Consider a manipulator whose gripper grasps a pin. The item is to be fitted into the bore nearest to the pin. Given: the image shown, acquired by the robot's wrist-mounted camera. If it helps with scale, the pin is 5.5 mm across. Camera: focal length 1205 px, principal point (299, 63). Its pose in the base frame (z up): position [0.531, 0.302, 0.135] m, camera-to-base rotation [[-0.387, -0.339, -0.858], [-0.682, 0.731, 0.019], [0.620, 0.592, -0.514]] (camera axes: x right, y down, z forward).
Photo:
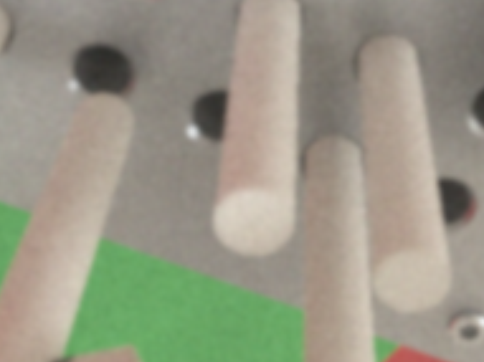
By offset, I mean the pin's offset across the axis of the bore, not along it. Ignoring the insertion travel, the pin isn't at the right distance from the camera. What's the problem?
It's too far from the camera.
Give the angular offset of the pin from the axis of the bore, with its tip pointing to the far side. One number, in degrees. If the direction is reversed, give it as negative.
3
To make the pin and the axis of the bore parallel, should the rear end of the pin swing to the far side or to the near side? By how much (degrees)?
far side, 3 degrees
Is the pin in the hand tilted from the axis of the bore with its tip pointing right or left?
right
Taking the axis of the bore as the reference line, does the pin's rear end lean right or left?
left
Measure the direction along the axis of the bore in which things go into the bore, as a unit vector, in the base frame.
[-0.60, -0.34, -0.73]
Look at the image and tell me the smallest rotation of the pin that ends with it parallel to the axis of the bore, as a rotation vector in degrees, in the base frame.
[-1, -3, 2]
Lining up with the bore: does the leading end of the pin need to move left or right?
left
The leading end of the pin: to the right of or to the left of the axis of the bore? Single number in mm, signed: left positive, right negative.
-1.6
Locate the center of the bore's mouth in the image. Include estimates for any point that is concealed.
(101, 74)
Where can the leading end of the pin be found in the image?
(104, 120)
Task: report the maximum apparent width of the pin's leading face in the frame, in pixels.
60 px
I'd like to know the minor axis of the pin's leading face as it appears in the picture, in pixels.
52 px
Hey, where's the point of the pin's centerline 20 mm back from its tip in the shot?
(60, 239)
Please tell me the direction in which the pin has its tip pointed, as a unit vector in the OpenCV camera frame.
[0.02, -0.41, 0.91]
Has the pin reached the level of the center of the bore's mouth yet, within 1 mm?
no
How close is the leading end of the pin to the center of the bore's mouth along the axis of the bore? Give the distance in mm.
5.9 mm
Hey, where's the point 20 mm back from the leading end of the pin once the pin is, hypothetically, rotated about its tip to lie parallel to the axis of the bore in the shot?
(64, 253)
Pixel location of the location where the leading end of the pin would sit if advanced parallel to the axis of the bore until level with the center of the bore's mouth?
(114, 89)
